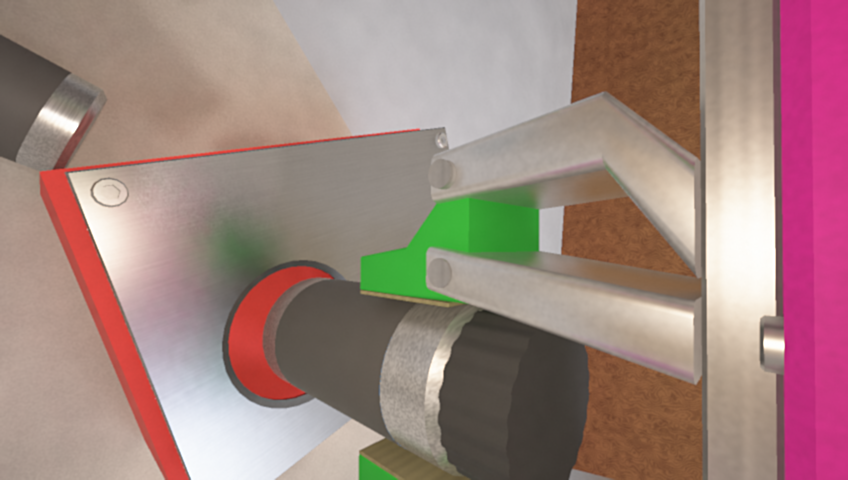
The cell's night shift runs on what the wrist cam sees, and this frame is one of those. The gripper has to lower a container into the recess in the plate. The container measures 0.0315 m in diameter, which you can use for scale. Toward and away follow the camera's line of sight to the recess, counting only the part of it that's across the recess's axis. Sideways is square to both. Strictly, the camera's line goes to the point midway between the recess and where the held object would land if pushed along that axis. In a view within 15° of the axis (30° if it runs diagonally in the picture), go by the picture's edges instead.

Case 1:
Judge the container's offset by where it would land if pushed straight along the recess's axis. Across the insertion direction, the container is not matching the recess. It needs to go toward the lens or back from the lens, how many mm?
Toward the lens, 2.4 mm.
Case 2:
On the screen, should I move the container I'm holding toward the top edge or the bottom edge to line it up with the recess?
bottom
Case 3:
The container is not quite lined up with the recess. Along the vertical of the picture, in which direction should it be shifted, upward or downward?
Downward
